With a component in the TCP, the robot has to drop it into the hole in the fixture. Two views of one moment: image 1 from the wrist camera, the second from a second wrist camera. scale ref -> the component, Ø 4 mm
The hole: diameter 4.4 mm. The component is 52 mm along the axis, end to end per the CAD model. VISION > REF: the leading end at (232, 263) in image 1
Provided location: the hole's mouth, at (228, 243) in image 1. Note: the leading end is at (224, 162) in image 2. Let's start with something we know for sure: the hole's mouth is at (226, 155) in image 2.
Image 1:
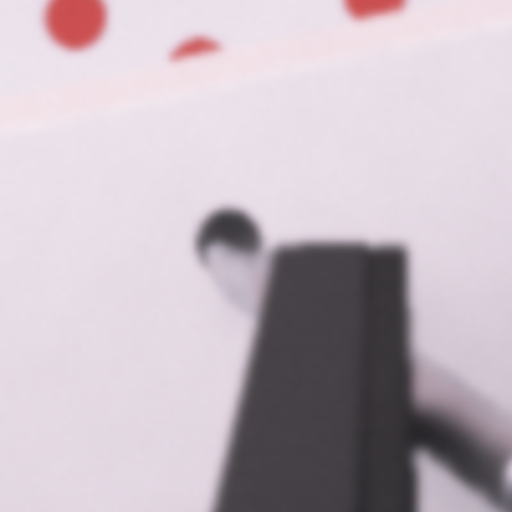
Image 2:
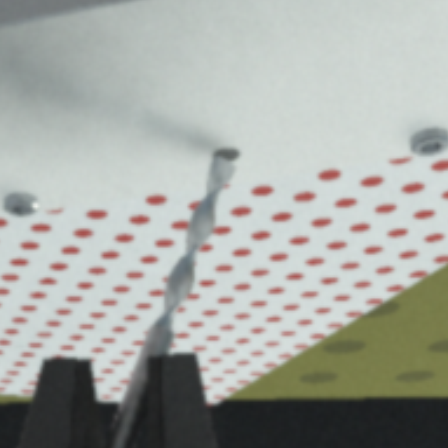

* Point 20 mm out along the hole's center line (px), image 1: (194, 324)
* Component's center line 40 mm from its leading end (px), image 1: (455, 425)
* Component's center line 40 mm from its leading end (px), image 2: (136, 402)
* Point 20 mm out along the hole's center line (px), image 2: (236, 273)
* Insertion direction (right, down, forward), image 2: [-0.02, -0.92, 0.39]
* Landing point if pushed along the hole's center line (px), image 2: (224, 152)
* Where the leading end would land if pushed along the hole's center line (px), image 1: (234, 256)

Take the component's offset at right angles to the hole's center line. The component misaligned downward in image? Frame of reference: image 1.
Yes

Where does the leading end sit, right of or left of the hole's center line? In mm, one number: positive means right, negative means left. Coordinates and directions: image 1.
0.4

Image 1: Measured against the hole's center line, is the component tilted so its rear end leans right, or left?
Right

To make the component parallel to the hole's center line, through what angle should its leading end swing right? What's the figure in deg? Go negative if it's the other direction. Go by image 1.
22

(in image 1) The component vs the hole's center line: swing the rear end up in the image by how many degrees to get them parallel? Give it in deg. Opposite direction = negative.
-1

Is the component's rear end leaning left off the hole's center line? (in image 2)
Yes

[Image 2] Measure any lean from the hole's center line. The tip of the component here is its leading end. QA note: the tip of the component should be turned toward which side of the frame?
Left
